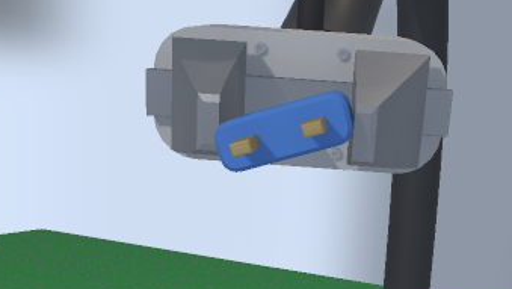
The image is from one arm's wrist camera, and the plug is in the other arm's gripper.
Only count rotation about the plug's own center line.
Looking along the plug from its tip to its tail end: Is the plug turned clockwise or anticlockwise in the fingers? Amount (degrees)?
19.2° anticlockwise
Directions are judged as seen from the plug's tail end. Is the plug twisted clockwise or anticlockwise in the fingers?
Clockwise
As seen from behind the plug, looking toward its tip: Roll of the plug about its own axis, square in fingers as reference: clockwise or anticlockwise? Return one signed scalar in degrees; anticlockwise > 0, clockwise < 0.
-19.2
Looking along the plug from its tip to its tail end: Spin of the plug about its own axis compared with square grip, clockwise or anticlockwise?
Anticlockwise
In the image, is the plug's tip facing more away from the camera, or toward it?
Toward
